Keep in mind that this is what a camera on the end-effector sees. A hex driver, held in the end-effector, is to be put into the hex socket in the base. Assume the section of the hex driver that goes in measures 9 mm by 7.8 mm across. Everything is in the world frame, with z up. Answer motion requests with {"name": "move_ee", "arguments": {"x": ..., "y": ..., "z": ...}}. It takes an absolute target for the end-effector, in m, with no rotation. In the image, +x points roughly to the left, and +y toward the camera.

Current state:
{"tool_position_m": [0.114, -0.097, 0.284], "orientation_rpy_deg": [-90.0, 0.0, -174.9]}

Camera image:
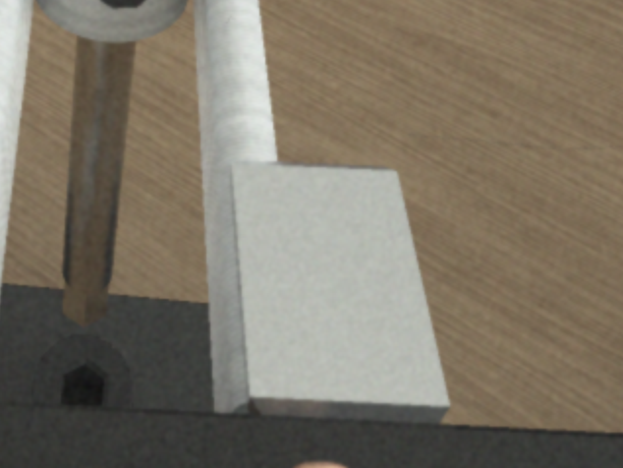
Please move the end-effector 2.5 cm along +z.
{"name": "move_ee", "arguments": {"x": 0.114, "y": -0.097, "z": 0.309}}

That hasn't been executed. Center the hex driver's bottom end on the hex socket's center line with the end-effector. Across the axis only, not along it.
{"name": "move_ee", "arguments": {"x": 0.114, "y": -0.094, "z": 0.284}}
